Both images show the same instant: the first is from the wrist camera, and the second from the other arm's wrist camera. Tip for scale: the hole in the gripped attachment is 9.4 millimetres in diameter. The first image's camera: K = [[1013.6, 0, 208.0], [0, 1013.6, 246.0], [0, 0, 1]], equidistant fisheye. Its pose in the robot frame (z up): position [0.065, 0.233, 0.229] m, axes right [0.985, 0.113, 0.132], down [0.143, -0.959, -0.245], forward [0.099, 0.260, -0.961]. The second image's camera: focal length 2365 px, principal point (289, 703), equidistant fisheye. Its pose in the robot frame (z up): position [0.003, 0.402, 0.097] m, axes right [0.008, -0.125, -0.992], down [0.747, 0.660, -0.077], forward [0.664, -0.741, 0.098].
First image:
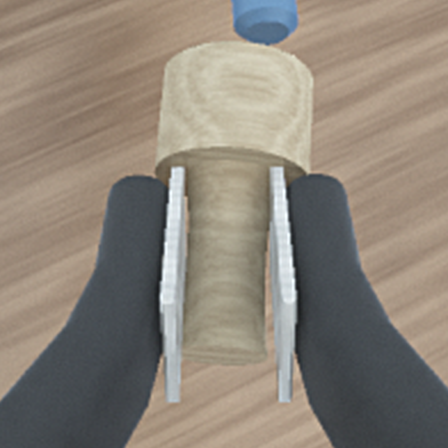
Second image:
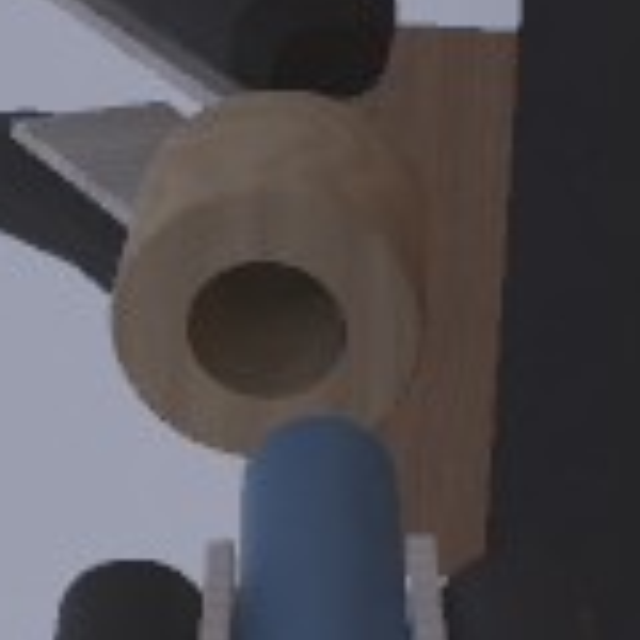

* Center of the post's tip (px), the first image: (267, 33)
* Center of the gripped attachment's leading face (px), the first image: (238, 76)
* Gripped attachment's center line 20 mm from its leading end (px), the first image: (228, 227)
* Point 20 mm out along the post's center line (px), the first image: (280, 169)
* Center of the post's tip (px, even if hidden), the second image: (319, 474)
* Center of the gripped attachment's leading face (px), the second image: (266, 331)
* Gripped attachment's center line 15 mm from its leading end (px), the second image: (285, 212)
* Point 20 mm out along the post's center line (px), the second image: (315, 331)
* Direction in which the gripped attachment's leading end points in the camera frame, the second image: [-0.07, 0.64, -0.77]
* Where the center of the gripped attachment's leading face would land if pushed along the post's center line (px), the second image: (264, 393)
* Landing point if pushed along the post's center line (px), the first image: (233, 19)
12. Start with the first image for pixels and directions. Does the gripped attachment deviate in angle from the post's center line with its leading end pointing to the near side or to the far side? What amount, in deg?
2 degrees to the near side
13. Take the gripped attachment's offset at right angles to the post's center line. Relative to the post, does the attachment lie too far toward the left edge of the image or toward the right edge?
It lies too far toward the left edge.
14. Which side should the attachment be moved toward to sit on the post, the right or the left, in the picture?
right
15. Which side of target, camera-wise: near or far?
Near.
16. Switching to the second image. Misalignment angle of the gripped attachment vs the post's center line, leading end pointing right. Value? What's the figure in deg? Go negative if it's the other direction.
-4
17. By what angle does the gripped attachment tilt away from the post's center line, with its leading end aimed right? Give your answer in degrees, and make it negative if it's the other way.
-4
